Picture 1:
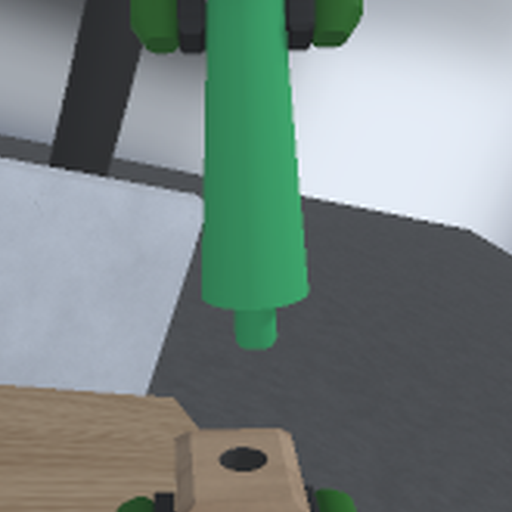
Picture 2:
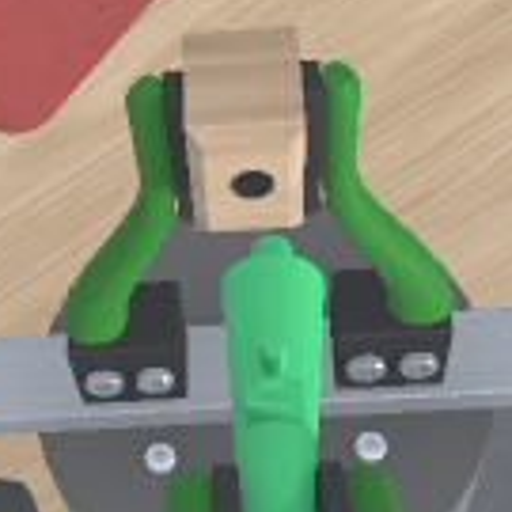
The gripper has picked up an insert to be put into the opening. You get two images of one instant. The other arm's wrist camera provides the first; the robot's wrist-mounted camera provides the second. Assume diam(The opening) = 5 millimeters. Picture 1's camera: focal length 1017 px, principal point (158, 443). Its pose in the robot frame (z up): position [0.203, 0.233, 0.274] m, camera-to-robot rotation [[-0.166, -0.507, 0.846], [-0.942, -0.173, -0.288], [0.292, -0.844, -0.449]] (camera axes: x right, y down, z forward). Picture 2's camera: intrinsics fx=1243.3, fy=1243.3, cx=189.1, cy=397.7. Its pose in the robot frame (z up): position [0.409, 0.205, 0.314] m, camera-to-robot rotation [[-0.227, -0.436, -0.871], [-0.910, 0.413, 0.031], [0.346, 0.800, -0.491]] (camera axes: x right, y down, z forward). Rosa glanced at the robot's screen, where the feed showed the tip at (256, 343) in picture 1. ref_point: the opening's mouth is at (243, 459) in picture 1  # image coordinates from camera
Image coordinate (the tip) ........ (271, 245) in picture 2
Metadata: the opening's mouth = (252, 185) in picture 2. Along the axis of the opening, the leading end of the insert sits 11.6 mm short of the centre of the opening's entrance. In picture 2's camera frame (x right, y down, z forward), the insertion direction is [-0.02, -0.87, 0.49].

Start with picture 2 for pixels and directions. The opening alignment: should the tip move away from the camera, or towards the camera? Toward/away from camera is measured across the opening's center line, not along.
away
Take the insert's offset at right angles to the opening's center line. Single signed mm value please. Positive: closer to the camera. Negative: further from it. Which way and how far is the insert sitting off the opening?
4.0
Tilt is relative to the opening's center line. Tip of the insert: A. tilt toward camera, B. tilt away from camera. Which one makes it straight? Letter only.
A
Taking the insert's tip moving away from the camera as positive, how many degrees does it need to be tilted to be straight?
-3°
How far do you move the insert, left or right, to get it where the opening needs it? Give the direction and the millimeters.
1.7 mm left
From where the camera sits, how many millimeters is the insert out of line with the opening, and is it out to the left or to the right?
1.7 mm, to the right
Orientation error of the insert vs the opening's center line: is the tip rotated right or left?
right
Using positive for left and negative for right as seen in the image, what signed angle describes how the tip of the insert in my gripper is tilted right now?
-2°
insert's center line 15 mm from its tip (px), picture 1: (251, 199)
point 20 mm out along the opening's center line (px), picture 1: (243, 280)
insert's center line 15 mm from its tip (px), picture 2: (274, 360)
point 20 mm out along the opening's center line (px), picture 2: (260, 331)
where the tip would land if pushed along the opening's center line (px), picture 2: (266, 161)
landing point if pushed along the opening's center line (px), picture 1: (255, 440)
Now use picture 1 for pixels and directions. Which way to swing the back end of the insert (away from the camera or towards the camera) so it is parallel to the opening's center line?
towards
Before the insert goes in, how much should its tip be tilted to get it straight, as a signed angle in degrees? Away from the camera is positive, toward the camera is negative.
+3°
